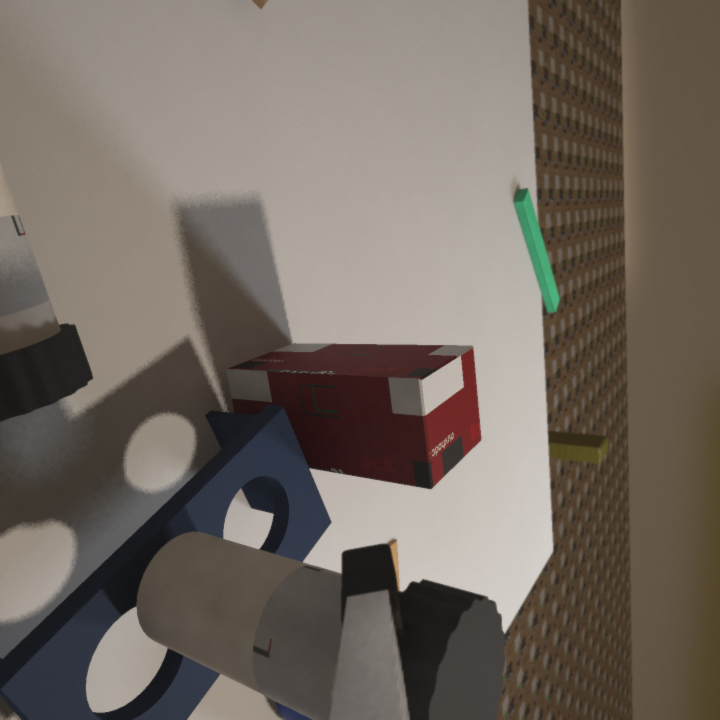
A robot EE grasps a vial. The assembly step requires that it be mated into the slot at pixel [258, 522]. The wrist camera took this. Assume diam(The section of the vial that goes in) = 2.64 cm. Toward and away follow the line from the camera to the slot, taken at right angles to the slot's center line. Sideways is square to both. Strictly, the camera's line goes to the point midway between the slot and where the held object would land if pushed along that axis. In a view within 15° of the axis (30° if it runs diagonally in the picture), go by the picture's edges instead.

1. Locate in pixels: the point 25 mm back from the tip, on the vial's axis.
(253,613)
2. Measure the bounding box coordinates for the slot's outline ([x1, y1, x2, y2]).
[223, 475, 288, 569]
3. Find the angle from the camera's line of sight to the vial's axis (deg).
43
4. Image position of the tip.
(181,585)
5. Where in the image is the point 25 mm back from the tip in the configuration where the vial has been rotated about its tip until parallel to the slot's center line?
(253,613)
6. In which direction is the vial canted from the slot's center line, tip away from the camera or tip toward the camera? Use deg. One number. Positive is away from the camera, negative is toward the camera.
0
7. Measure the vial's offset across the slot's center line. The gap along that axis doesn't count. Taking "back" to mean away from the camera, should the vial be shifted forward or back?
back
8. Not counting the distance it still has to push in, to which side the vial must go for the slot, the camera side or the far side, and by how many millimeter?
To the far side, 25.9 mm.
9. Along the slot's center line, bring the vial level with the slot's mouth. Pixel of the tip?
(166,579)
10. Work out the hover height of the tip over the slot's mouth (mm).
6.1
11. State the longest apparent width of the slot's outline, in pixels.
96
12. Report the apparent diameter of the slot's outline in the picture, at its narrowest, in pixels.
62
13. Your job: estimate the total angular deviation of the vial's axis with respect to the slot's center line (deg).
0
